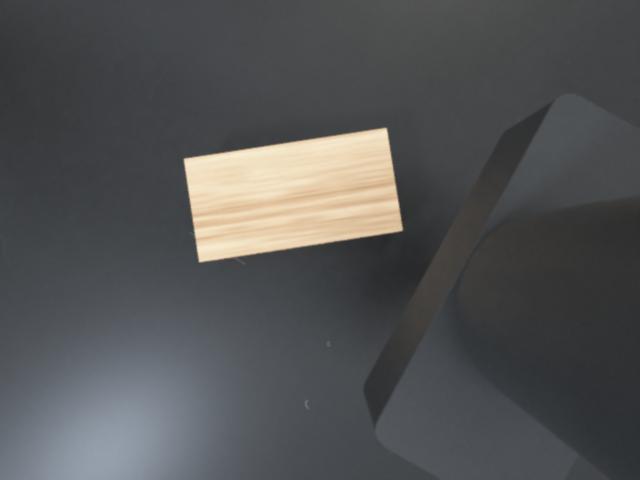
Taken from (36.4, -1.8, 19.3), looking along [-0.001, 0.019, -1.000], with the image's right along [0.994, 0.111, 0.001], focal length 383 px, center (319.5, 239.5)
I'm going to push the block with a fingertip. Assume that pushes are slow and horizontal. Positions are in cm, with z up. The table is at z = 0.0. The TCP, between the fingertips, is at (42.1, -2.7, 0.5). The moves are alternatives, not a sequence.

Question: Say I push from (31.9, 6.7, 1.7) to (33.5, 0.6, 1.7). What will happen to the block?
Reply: It slides, and turns counterclockwise by about 20° (seen from above).

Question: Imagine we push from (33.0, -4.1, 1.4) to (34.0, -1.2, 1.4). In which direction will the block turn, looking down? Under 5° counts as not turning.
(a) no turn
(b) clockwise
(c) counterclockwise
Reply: b

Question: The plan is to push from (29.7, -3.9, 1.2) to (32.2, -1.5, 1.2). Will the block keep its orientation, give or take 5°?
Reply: Yes

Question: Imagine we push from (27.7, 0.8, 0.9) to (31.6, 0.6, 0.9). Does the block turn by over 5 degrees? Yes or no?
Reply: No

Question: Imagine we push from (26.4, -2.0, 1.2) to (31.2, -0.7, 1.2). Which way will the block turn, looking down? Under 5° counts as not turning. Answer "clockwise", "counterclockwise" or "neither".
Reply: neither
